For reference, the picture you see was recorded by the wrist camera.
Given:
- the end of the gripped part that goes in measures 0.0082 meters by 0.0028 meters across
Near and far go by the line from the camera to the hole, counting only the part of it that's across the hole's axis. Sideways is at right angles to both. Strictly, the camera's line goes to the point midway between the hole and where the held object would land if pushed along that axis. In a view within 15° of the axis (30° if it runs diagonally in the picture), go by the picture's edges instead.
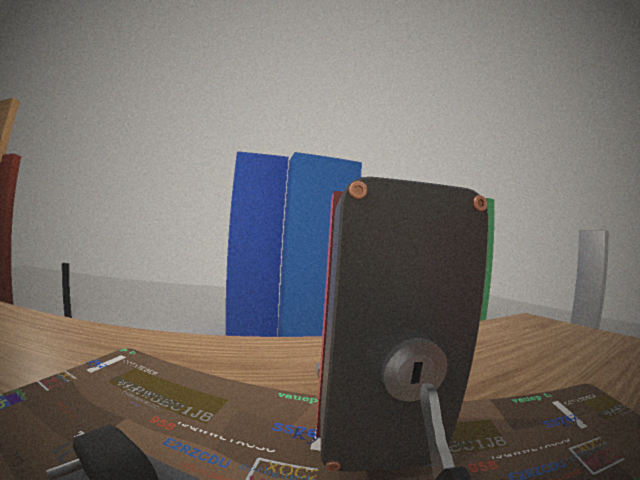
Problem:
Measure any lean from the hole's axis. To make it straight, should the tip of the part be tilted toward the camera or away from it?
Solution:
The tip should be tilted 13° away from the camera.

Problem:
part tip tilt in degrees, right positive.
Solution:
17

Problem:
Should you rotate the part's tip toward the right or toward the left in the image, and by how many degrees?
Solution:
Toward the left, 17°
